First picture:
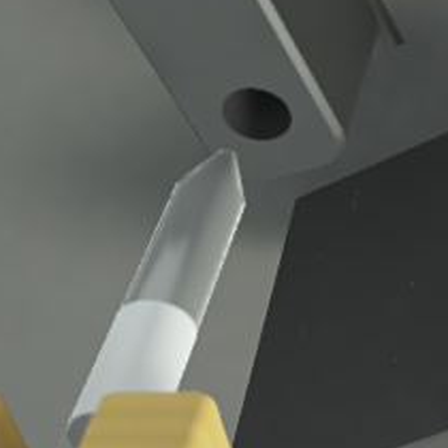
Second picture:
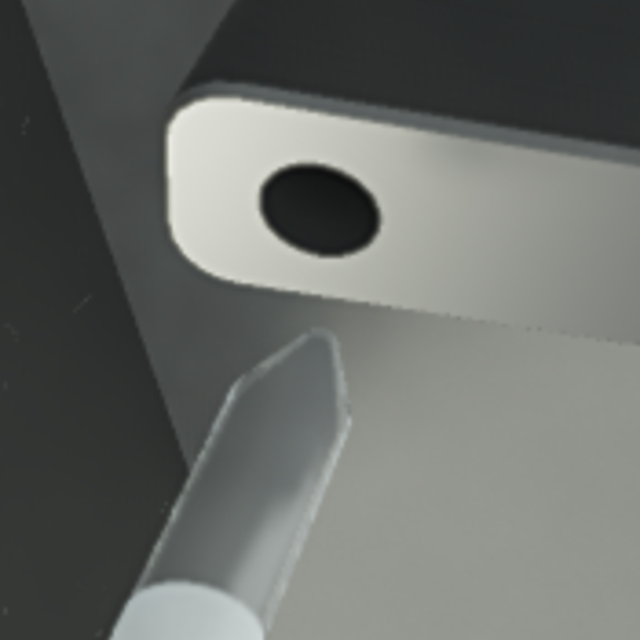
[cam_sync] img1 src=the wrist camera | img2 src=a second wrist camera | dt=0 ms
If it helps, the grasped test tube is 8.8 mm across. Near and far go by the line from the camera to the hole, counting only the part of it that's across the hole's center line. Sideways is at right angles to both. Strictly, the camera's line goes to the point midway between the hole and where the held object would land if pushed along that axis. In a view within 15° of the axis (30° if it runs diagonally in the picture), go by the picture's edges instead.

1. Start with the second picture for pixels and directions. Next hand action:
Shift the grasped test tube 4.2 mm to the left. Then push it straight in.
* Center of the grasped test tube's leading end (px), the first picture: (226, 154)
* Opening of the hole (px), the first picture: (256, 114)
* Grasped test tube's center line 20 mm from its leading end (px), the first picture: (179, 271)
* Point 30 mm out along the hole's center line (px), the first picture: (192, 276)
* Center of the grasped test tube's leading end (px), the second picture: (322, 338)
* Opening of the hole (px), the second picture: (319, 210)
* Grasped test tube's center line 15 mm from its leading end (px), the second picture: (259, 481)
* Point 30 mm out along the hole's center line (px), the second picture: (190, 481)
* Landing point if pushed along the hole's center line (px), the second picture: (369, 231)
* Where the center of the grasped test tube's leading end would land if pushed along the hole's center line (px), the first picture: (252, 92)
